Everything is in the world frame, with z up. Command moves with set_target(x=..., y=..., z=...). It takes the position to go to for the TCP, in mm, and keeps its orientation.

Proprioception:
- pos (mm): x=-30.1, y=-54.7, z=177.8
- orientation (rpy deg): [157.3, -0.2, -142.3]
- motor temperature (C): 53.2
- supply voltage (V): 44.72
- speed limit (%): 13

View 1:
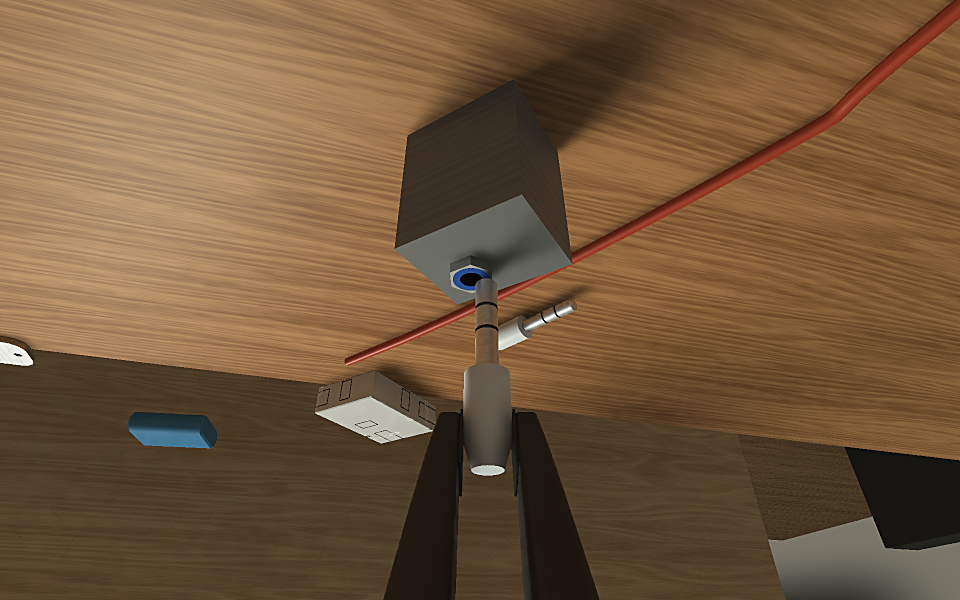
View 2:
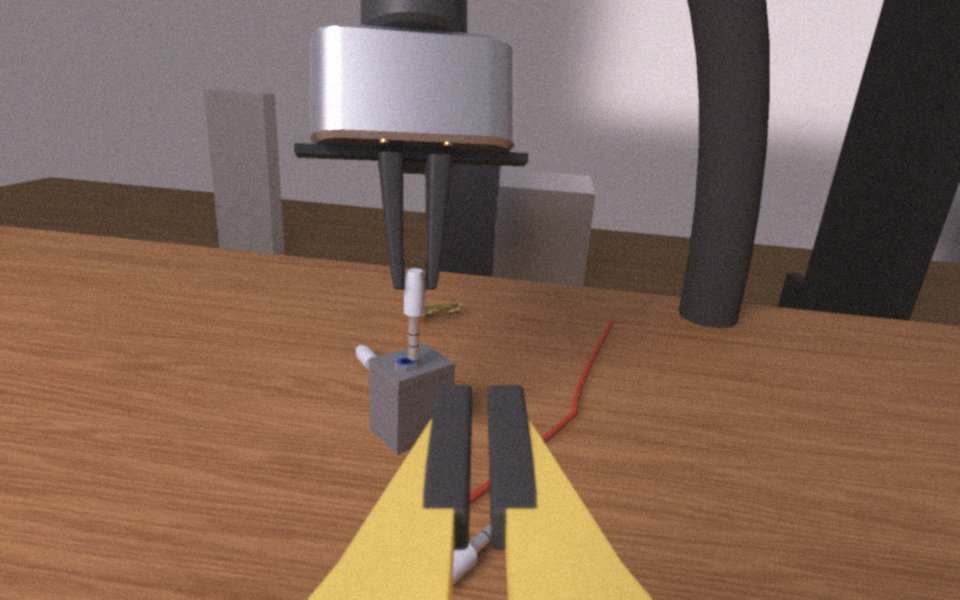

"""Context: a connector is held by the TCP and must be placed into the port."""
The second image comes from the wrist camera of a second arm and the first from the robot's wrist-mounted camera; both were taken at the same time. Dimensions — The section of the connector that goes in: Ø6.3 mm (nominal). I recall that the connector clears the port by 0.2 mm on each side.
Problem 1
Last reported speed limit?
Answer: 13%

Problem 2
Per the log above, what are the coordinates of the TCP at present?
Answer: x=-30.1, y=-54.7, z=177.8
